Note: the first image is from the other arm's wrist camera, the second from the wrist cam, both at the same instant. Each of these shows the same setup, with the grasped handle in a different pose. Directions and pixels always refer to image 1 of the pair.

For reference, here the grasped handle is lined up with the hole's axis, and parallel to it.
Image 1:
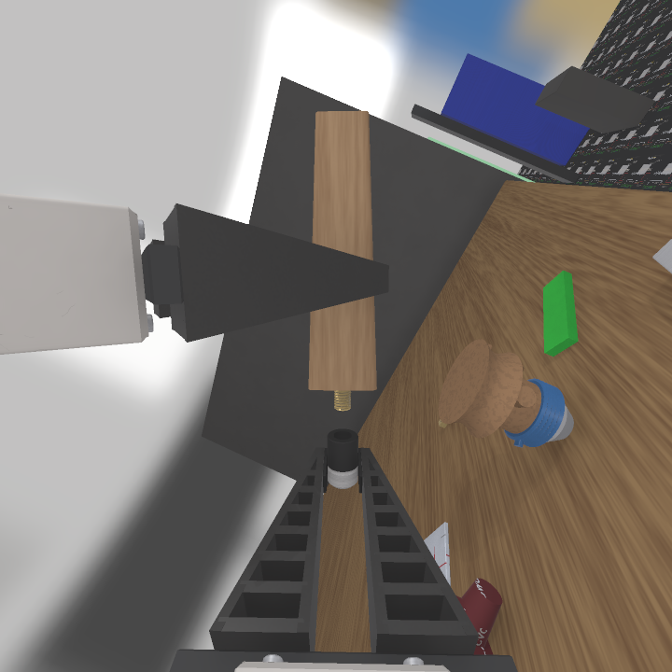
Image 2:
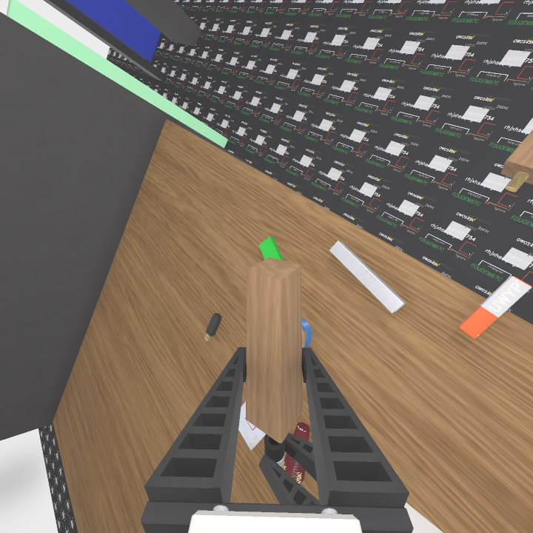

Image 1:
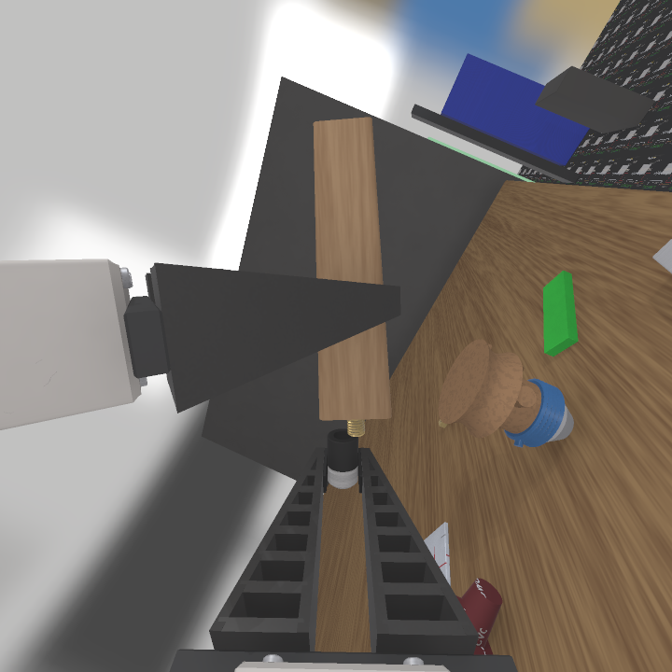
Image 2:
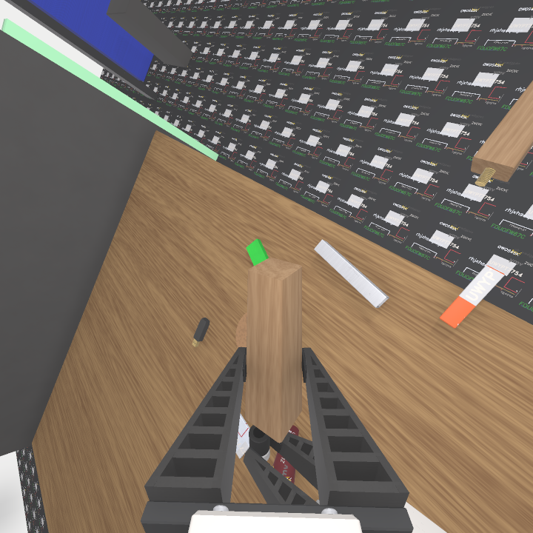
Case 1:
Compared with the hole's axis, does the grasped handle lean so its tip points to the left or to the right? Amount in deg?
right, 3 degrees
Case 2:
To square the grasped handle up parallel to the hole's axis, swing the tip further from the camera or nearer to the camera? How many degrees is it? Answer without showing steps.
nearer, 2 degrees
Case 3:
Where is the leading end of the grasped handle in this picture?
(356, 432)
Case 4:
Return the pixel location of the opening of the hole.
(342, 435)
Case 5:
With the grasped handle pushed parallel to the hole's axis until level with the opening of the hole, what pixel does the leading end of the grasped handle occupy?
(356, 443)
